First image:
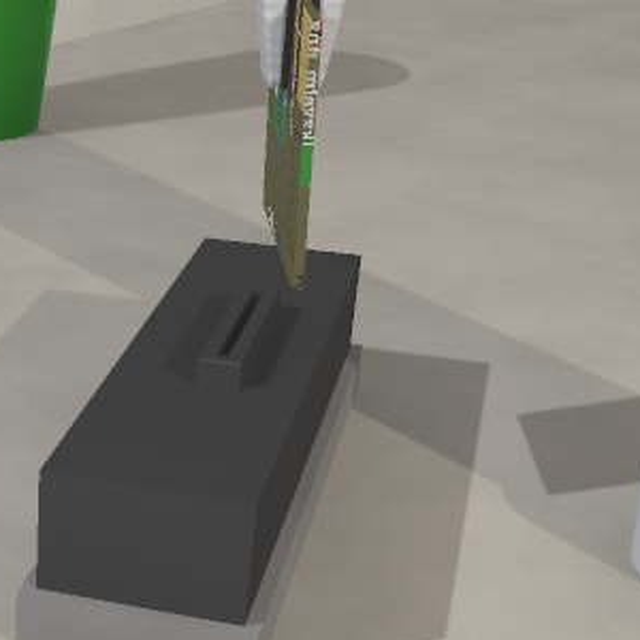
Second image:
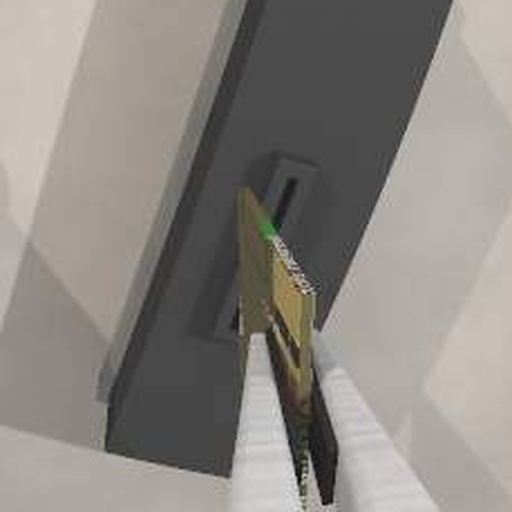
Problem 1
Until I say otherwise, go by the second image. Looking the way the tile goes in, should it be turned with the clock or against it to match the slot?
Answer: With it
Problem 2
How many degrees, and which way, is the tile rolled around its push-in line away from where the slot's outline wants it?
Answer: 19° counterclockwise.
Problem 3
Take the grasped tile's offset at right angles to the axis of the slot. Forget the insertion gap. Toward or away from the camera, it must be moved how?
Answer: Away from the camera
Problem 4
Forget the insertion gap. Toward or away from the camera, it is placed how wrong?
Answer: Too much toward the camera
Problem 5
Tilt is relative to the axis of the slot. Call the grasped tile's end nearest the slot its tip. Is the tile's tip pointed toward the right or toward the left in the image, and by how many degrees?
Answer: Toward the left, 5°
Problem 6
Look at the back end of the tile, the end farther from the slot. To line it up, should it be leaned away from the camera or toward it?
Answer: Away
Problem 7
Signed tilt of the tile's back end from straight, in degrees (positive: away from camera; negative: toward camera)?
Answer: -7°
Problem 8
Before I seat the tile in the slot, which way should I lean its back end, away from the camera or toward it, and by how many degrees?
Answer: Away from the camera, by 7 degrees.
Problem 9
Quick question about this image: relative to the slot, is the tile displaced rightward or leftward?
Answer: It's displaced leftward.
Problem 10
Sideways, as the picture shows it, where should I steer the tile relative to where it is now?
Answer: Further right
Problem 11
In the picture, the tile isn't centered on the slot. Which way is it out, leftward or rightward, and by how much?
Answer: Leftward, 4.9 mm
